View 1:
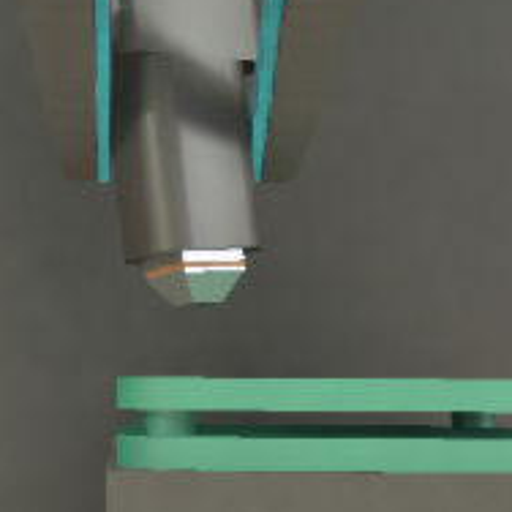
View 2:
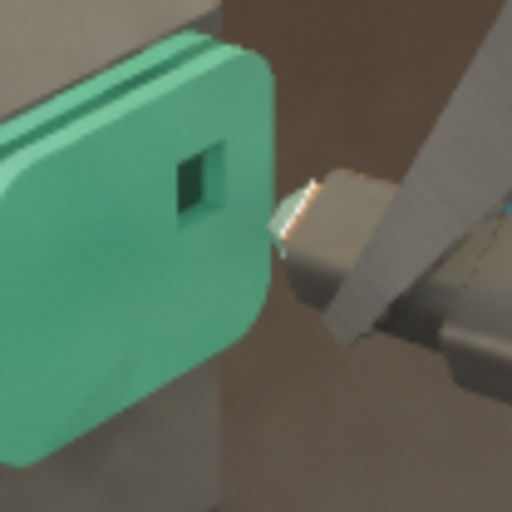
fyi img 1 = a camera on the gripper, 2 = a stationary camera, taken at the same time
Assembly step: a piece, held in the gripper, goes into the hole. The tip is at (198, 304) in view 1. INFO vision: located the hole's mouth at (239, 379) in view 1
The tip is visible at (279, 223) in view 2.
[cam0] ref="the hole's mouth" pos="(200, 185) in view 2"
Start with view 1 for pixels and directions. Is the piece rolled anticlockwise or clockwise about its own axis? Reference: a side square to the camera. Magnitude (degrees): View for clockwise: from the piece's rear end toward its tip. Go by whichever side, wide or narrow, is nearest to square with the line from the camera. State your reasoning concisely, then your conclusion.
Across its tip, its midline runs from (184, 305) to (212, 303)
Square to the camera, that would run from (181, 306) to (215, 302)
So it's rolled about 34° anticlockwise
So: 34° anticlockwise

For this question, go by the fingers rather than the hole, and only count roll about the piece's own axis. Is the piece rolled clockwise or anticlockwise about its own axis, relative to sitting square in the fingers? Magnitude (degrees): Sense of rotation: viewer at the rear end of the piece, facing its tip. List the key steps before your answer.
Across its tip, its midline runs from (184, 305) to (212, 303)
Square in the fingers, that would run from (181, 306) to (215, 302)
So it's rolled about 30° anticlockwise
So: 30° anticlockwise

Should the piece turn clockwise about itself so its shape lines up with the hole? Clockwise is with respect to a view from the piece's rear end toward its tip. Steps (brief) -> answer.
Across its tip, its midline runs from (184, 305) to (212, 303)
Matched to the hole, that would run from (181, 306) to (215, 302)
So it's rolled about 30° anticlockwise
So: Yes

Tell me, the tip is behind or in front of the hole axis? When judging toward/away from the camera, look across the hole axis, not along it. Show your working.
View 1: tip at (198, 304), hole at (239, 379)
View 2: tip at (279, 223), hole at (200, 185)
Let g be the gap along the axis, d the offset away from view 1's camera, and s the offset to the right in view 1
s ≈ -4.4 mm
In view 1 it looks 8.3 mm out along the axis: 1.0 g - 0.01 d = 8.3
In view 2 it looks 0.8 mm across the axis (down is positive): 0.88 d + 0.47 s = 0.8
Solving: g = 8.3 mm, d = 3.3 mm
So: Behind

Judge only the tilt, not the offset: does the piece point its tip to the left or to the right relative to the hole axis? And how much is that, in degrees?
6° right

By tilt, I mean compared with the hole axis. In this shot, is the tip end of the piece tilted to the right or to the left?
It's tilted to the right.
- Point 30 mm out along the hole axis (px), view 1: (234, 111)
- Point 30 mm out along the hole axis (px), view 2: (412, 265)
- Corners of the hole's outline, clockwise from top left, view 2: (176, 164), (225, 138), (224, 206), (176, 233)
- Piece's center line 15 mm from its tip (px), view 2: (393, 259)
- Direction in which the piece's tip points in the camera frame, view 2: [-0.79, -0.30, 0.53]
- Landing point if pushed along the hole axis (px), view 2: (223, 201)
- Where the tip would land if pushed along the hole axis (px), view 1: (199, 379)

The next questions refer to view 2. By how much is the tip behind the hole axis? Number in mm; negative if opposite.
5.4

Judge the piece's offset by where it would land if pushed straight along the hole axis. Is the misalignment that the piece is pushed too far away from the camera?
Yes
